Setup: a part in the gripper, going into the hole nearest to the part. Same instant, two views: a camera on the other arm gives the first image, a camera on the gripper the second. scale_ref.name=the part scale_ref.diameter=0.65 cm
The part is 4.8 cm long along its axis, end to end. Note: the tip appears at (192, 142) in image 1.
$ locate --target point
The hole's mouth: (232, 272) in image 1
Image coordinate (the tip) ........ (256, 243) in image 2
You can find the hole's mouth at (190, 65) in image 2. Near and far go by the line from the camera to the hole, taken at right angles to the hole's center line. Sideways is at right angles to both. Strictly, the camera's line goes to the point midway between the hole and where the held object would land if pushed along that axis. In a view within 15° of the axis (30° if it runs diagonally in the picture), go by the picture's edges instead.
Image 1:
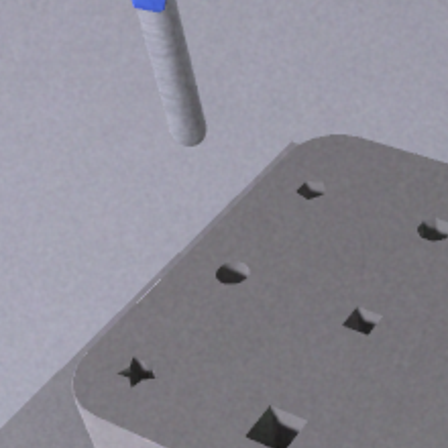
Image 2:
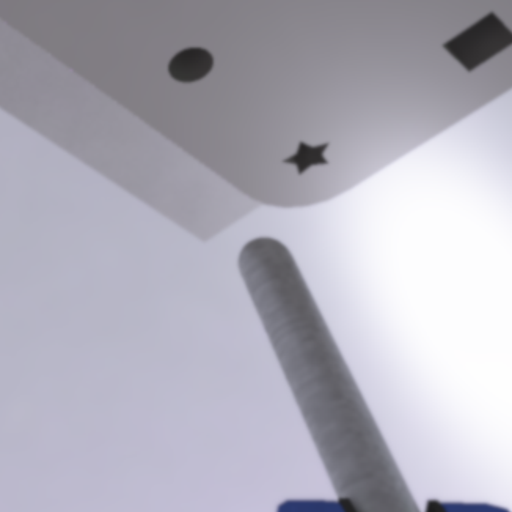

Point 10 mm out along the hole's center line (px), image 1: (224, 235)
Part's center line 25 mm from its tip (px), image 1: (160, 20)
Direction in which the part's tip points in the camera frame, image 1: [0.03, 0.61, 0.79]
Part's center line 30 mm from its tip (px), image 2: (371, 491)
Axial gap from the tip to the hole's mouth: 33 mm
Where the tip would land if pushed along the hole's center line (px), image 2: (190, 76)
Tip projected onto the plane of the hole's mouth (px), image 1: (222, 275)
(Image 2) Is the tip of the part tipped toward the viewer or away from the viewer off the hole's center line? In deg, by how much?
Toward, 2.8°
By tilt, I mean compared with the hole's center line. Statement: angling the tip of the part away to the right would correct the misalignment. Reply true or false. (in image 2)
true
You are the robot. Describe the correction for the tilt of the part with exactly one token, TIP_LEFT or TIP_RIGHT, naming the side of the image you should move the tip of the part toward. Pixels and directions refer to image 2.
TIP_RIGHT
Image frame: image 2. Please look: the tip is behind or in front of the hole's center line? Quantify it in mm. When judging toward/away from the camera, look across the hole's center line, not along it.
Behind, 2 mm
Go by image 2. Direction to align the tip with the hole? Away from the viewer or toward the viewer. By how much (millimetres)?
Toward, 2 mm
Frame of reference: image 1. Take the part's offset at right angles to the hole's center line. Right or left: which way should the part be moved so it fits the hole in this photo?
right
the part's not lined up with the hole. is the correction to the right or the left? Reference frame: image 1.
to the right
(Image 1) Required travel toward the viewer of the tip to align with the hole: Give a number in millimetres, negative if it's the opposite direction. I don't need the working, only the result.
0
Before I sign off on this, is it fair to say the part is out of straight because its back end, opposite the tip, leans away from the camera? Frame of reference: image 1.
No
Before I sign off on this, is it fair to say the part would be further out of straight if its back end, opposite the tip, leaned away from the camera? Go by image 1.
No
